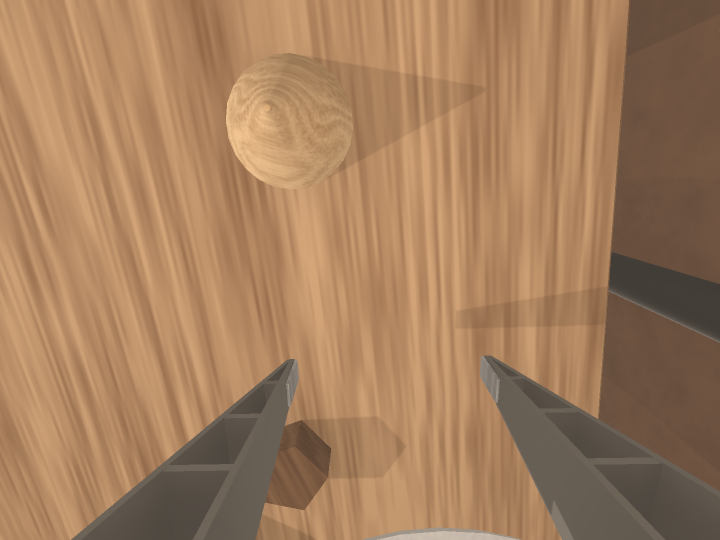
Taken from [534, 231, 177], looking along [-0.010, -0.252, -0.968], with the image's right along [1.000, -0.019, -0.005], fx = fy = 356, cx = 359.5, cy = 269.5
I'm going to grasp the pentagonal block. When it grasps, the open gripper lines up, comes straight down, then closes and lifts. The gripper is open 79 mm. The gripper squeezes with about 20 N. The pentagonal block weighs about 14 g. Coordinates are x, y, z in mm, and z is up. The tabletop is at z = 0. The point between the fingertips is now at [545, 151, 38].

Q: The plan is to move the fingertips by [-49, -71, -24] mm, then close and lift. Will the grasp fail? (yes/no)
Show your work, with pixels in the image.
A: Open fingertips: [225, 464] and [368, 461]
Their height above the table: 14 mm
Way in: clear.
The fingers overlap it by 7 mm from their tips.
Width at the pads: 39 mm
Once gripped, the pads press on it head-on.
Weight: about 14 g
Center of mass: [291, 464], 5 mm horizontally from the middle of where it's gripped
The pads can hold that.
Answer: no

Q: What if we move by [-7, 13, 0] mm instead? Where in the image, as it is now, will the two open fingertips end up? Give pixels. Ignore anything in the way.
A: [279, 341] and [465, 337]

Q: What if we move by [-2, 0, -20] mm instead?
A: [302, 347] and [463, 344]
